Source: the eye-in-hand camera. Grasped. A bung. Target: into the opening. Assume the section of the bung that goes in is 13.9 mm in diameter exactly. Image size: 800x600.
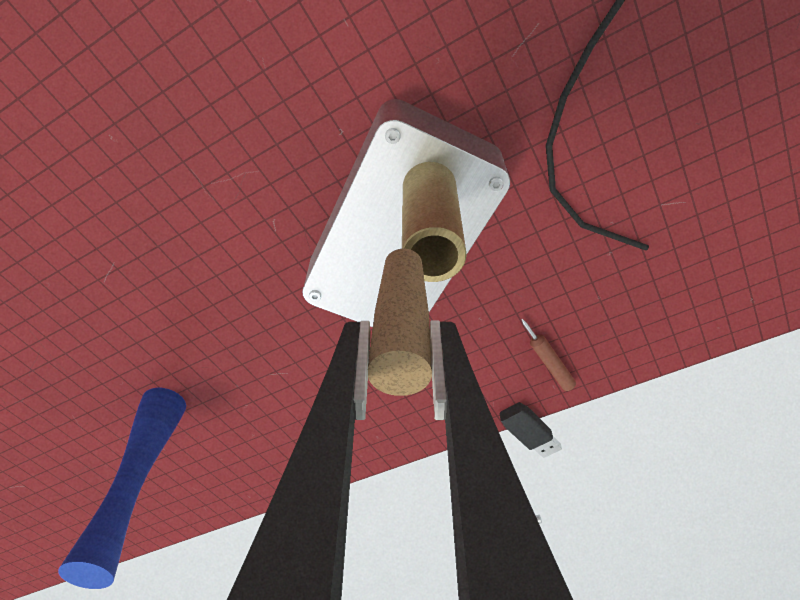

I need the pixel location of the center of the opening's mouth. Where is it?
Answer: (433, 256)
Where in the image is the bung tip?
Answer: (403, 264)
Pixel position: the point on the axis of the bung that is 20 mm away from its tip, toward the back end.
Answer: (401, 309)
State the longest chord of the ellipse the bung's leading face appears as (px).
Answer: 37
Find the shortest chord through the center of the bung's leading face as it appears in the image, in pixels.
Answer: 30
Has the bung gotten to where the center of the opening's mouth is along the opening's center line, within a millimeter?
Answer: no
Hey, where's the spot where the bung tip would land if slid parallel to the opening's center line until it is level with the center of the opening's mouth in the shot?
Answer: (403, 254)
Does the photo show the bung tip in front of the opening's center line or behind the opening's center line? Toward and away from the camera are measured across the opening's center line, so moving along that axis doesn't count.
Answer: in front
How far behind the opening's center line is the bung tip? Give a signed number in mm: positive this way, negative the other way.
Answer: -1
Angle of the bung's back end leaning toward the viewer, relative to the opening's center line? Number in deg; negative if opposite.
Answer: -2
